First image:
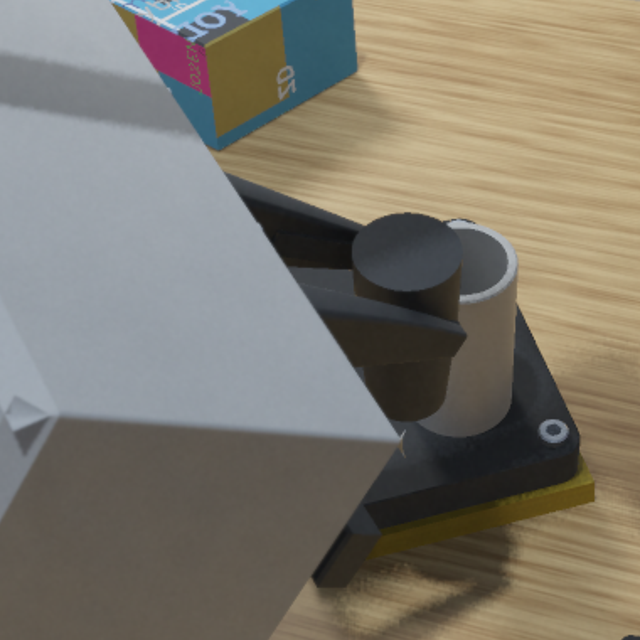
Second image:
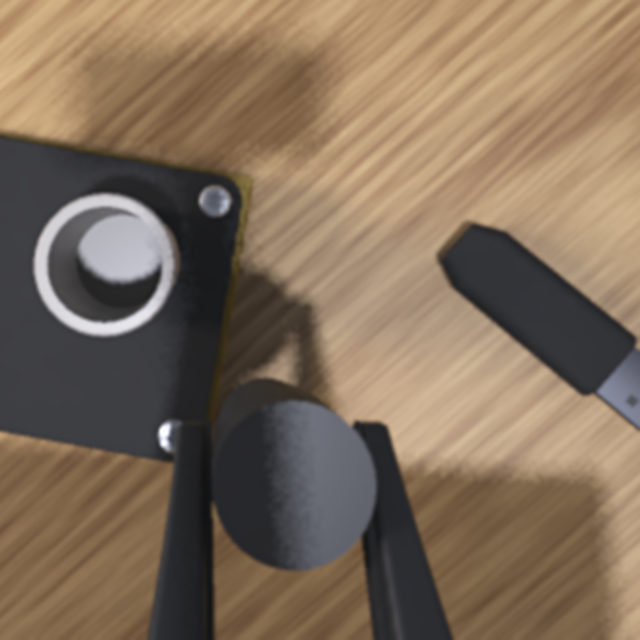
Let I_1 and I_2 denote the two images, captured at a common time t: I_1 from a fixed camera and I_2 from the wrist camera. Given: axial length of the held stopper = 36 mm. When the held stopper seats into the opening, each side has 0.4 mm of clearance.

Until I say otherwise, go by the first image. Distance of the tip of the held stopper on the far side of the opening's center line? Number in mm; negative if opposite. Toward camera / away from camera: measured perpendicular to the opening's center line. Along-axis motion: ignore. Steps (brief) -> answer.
Tip at (406, 391), opening at (460, 261)
Gap along the axis ≈ 0.2 mm
Pushed straight in, it lands at (406, 392)
Its miss has a component of 131.6 px to the near side
Scale that way ≈ 3.93 px/mm
Offset = 131.6 / 3.93 = 33.5 mm
Answer: -33.5
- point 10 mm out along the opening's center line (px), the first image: (461, 223)
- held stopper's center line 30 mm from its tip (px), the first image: (407, 275)
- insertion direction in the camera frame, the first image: [-0.01, 0.69, 0.72]
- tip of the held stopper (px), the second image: (265, 424)
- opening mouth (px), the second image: (104, 264)
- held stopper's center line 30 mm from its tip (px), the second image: (288, 472)
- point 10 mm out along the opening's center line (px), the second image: (98, 265)
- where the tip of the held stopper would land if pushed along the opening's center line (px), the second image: (265, 424)

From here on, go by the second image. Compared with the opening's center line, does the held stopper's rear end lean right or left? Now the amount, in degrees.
0 deg
